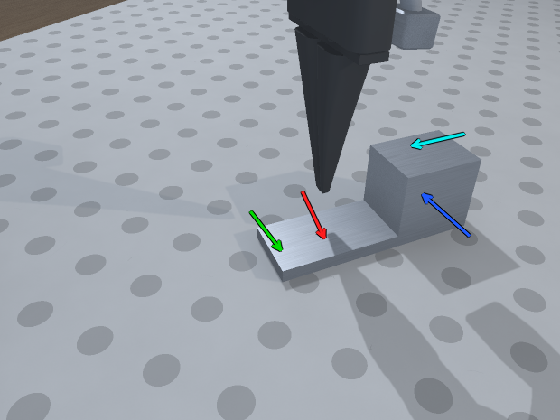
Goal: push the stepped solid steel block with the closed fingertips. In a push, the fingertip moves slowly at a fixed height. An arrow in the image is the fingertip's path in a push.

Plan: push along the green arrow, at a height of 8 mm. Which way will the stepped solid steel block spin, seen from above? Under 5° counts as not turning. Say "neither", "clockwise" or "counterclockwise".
counterclockwise
